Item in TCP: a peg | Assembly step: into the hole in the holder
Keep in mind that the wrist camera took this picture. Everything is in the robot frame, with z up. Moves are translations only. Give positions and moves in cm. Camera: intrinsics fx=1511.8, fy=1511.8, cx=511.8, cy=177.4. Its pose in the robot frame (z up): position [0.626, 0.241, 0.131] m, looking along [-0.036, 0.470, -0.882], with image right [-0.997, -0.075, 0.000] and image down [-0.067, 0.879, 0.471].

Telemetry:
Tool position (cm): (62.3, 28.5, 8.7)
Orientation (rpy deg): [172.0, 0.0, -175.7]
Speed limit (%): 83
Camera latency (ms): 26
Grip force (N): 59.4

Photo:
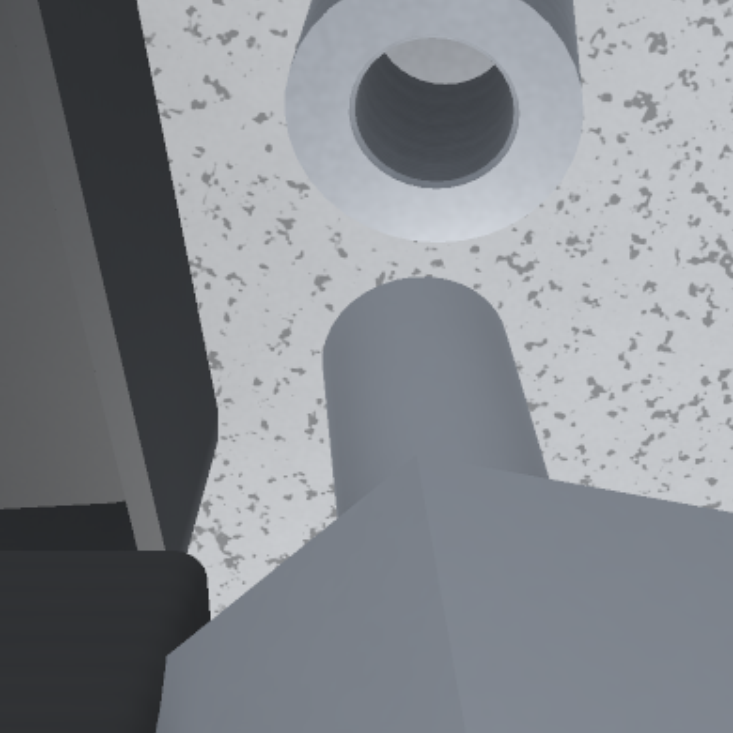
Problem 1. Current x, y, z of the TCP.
(62.3, 28.5, 8.7)
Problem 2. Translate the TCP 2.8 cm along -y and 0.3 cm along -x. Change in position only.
(-0.3, -2.8, 0.0)
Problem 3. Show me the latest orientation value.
[172.0, 0.0, -175.7]
